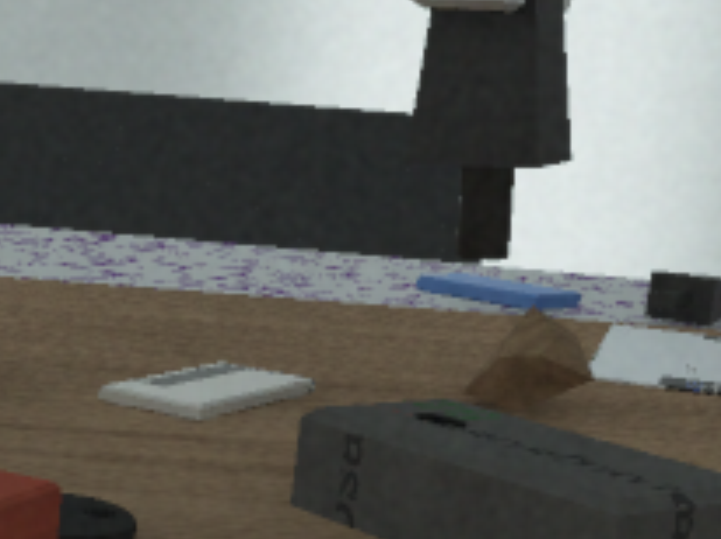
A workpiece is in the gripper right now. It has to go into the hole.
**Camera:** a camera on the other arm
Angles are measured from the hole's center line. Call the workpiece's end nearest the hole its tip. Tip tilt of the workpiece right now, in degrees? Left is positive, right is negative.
-5°
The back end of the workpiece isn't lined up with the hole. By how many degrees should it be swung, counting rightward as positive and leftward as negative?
+5°
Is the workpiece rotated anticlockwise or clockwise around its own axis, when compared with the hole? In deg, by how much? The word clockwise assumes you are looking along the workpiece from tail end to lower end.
Can't tell exactly from this view: probably between 11° anticlockwise and 42° anticlockwise. I'd look again from closer, or from another side.
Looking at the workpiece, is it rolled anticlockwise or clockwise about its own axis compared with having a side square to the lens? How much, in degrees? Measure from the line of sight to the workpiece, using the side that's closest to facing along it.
Hard to tell from this view: somewhere between 31° clockwise and 1° clockwise. I'd look again from closer, or from another side.
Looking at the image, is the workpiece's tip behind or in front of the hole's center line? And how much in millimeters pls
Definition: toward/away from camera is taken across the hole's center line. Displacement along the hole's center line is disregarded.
Can't tell exactly from this view: somewhere between 4.0 mm in front and 7.0 mm behind. I'd look again from closer, or from another side.
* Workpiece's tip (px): (482, 257)
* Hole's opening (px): (441, 419)
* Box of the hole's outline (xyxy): [415, 413, 468, 425]
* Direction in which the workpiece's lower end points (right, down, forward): [0.02, 0.95, 0.30]
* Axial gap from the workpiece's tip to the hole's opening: 20.9 mm
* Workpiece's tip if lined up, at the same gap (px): (464, 254)
